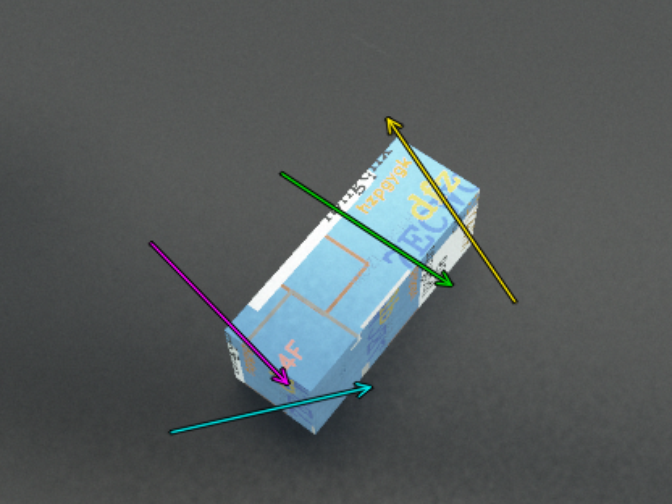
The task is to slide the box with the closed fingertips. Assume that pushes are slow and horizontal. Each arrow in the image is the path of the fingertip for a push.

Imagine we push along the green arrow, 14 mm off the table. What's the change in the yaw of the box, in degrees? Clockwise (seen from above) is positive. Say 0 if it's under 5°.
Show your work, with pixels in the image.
The push goes from (281, 173) to (450, 284).
In the image, it goes mostly right.
The center of mass is at (356, 284).
The push's line passes above the center of mass.
Pushing right, above the center of mass, turns it clockwise.
Answer: 63
